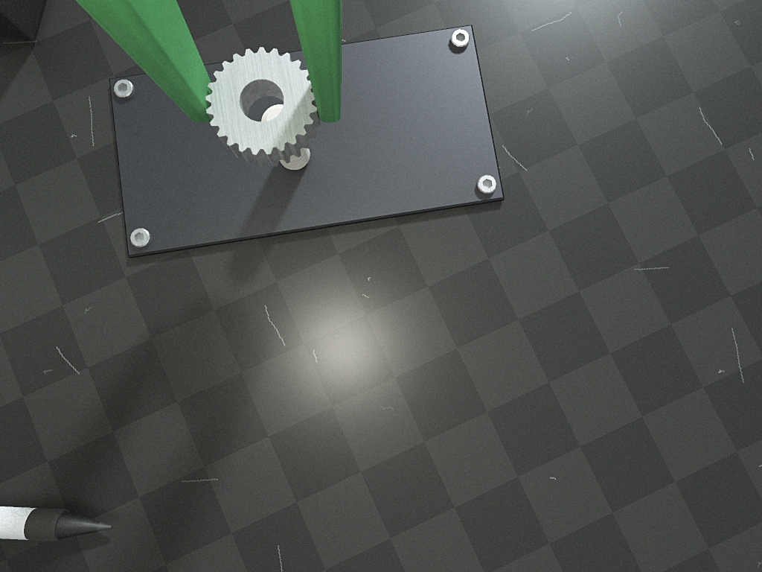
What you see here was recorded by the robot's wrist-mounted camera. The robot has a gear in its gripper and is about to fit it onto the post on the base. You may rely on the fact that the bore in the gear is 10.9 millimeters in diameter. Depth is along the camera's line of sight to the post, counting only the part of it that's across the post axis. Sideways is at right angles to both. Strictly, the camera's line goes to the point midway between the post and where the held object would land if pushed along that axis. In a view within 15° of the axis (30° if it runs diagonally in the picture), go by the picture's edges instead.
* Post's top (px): (278, 119)
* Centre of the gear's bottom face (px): (268, 115)
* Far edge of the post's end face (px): (273, 109)
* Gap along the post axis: 13 mm
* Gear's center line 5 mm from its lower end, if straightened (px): (264, 107)
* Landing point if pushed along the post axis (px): (277, 134)
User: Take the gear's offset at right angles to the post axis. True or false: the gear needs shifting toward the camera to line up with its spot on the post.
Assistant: False
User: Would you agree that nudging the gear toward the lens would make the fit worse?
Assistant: Yes
